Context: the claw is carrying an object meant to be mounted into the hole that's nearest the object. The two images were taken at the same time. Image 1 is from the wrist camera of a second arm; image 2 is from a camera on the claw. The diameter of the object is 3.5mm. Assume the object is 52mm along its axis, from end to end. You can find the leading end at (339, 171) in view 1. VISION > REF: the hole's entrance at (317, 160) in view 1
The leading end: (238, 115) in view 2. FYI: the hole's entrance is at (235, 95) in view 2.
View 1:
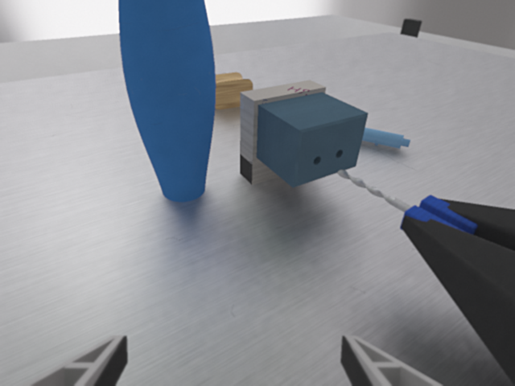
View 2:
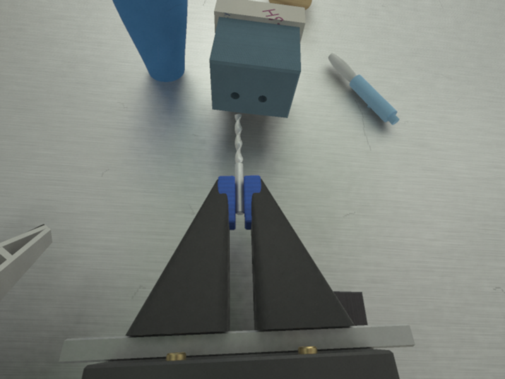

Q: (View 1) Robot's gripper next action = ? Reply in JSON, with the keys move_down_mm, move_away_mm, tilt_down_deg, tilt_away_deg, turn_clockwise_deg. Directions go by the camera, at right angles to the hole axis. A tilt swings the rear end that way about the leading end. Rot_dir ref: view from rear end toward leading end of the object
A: {"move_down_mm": 1.5, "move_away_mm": -2.3, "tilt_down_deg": 4, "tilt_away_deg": -4, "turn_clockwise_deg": 0}
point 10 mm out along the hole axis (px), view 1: (331, 170)
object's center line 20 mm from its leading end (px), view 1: (375, 191)
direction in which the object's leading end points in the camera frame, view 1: [-0.60, -0.47, 0.65]
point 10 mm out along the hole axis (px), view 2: (233, 110)
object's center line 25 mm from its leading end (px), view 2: (238, 156)
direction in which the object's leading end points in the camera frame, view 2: [-0.04, -0.87, 0.48]
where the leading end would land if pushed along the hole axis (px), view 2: (240, 96)
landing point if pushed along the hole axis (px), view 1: (321, 159)
